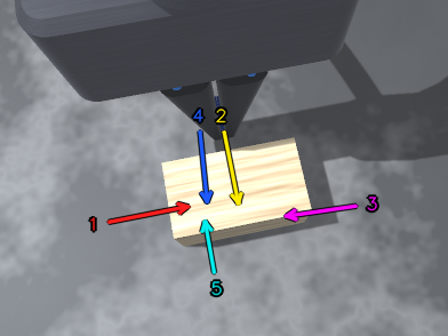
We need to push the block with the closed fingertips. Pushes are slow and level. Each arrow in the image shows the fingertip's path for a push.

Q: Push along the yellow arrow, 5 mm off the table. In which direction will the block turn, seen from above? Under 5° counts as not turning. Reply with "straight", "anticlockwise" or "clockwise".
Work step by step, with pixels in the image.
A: The push goes from [224, 132] to [238, 203].
In the image, it goes mostly down.
The center of mass is at [236, 194]. Projected to the push's height, it's at [237, 199].
The push's line passes through the center of mass.
Pushing down, through the center of mass, slides it with almost no turn.
Answer: straight
